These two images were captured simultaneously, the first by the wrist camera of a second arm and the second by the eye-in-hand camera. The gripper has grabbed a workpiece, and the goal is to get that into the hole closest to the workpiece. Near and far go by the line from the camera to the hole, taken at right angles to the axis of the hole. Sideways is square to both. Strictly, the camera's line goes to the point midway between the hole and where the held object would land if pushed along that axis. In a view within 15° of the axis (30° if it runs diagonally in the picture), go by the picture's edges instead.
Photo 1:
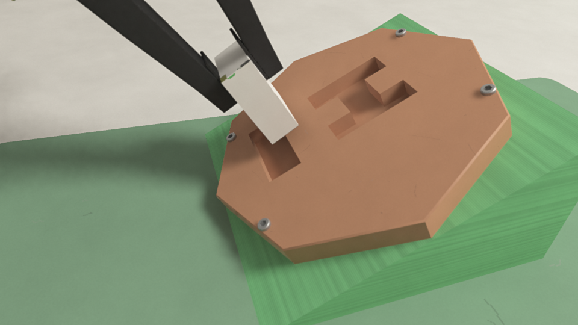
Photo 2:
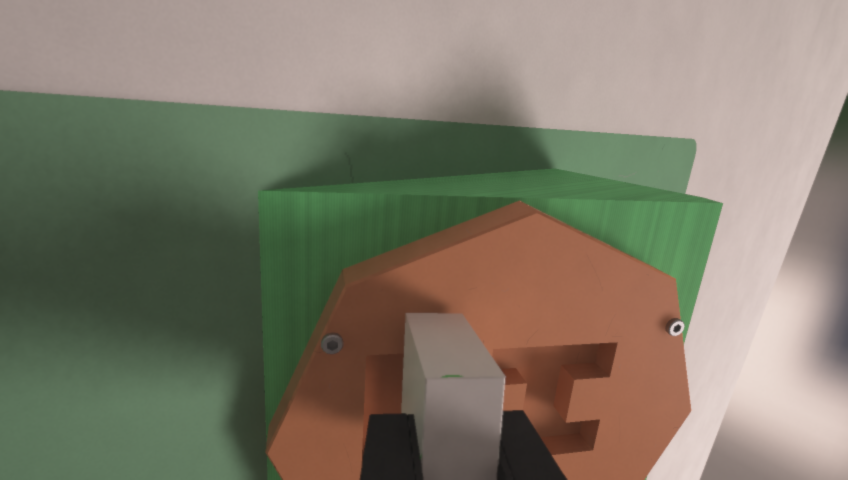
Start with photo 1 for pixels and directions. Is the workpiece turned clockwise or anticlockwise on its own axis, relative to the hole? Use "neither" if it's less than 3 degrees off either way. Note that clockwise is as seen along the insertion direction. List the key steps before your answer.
Across its leading end, its midline runs from [264, 127] to [289, 109]
Matched to the hole, that would run from [264, 127] to [289, 109]
So it's rolled about 0°
Final answer: neither

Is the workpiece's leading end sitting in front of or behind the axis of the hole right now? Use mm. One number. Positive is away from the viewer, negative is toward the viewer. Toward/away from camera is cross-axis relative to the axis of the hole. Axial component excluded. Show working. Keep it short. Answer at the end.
Photo 1: leading end at [276, 118], hole at [272, 147]
Photo 2: leading end at [430, 382], hole at [392, 417]
Let g be the gap along the axis, d the offset away from photo 1's camera, and s the offset to the right in photo 1
s ≈ 9.7 mm
In photo 1 it looks 10.8 mm out along the axis: 0.79 g + 0.61 d - 0.02 s = 10.8
In photo 2 it looks -5.7 mm out along the axis: 0.65 g - 0.75 d + 0.15 s = -5.7
Solving: g = 3.9 mm, d = 12.9 mm
Final answer: 12.9

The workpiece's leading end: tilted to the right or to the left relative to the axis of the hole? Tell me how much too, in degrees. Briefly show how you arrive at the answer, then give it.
Leading end at [276, 118]
30 mm back along its center line: [241, 72]
If it were straight, that would be at [248, 72]
The difference has a component of 5.7 px to the left
At about 2.16 px/mm, that's 5.7 / 2.16 = 2.6 mm
Its tail end leans asin(2.6 / 30) = 5° that way, so its leading end points to the right
Final answer: 5 degrees right

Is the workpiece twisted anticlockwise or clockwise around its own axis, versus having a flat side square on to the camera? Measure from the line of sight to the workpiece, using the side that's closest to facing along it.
clockwise

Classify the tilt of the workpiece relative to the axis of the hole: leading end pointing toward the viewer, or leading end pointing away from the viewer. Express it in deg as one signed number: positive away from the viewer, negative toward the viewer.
-9
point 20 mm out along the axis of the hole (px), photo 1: [252, 118]
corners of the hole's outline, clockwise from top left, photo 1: [248, 134], [275, 117], [301, 162], [269, 182]
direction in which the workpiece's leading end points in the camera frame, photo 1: [0.54, 0.66, 0.52]
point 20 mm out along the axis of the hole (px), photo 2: [405, 471]
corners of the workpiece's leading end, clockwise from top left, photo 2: [405, 312], [461, 313], [453, 448], [399, 450]
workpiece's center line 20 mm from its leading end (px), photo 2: [443, 422]
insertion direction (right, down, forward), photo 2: [-0.22, -0.31, 0.92]
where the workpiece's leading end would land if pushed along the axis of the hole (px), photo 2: [427, 374]
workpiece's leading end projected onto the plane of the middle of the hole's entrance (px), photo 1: [280, 123]

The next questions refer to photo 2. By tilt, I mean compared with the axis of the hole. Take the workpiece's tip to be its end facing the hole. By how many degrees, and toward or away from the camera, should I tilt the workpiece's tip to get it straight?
10 degrees, toward the camera.

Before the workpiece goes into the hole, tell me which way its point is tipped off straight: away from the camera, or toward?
Away
